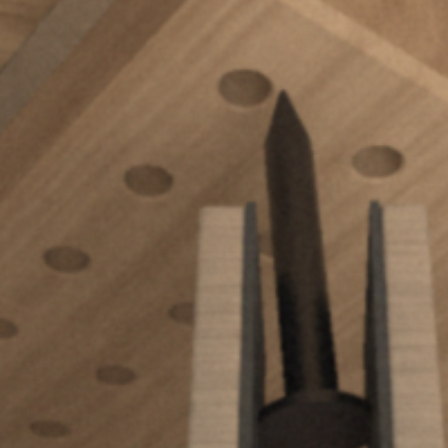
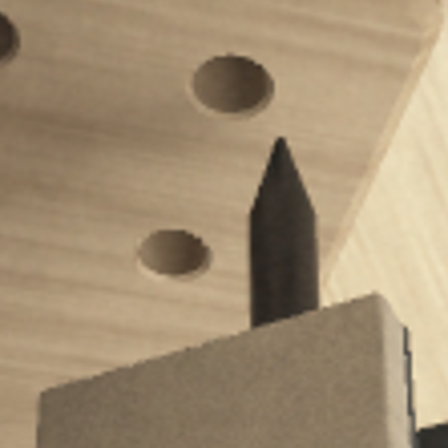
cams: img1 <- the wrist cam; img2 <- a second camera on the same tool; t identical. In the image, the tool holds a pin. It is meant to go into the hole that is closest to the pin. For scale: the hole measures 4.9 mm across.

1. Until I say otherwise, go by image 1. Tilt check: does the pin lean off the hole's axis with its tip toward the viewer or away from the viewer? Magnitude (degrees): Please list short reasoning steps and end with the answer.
If it were straight, the pin would be seen about 45° from end-on
It's seen about 46° from end-on
Its back end leans 46 - 45 = 1° away from the viewer, so its tip points toward the viewer
Answer: 1 deg toward
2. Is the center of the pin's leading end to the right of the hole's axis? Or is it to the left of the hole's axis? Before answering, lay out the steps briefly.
Tip at x=282, y=92, hole at x=244, y=91
Gap along the axis ≈ 2.1 mm
Pushed straight in, it lands at x=282, y=75
Its miss has a component of 37.9 px to the right
Scale that way ≈ 10.85 px/mm
Offset = 37.9 / 10.85 = 3.5 mm
Answer: Right
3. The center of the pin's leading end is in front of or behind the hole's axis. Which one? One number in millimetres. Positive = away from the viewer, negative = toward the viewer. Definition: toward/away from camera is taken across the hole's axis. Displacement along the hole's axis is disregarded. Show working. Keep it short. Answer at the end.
Image 1: tip at x=282, y=92, hole at x=244, y=91
Image 2: tip at x=280, y=140, hole at x=230, y=88
Let g be the gap along the axis, d the offset away from image 1's camera, and s the offset to the right in image 1
s ≈ 3.5 mm
In image 1 it looks 0.0 mm out along the axis: 0.7 g + 0.71 d - 0.01 s = 0.0
In image 2 it looks 3.2 mm across the axis (right is positive): -0.93 d + 0.37 s = 3.2
Solving: g = 2.1 mm, d = -2.0 mm
Answer: -2.0
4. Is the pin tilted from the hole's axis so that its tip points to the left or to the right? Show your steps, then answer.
Tip at x=282, y=92
30 mm back along its center line: x=309, y=372
If it were straight, that would be at x=281, y=368
The difference has a component of 29.0 px to the right
At about 12.82 px/mm, that's 29.0 / 12.82 = 2.3 mm
Its back end leans asin(2.3 / 30) = 4° that way, so its tip points to the left
Answer: Left
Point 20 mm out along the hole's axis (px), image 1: x=239, y=261
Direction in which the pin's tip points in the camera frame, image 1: [-0.07, -0.83, 0.55]
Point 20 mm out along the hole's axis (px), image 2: x=229, y=330
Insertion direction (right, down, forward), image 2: [0.00, -0.82, 0.57]
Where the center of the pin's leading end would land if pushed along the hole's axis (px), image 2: x=280, y=117
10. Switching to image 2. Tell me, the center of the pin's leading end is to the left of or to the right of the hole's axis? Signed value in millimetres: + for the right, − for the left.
3.2
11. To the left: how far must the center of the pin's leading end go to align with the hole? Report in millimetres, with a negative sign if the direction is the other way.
3.2
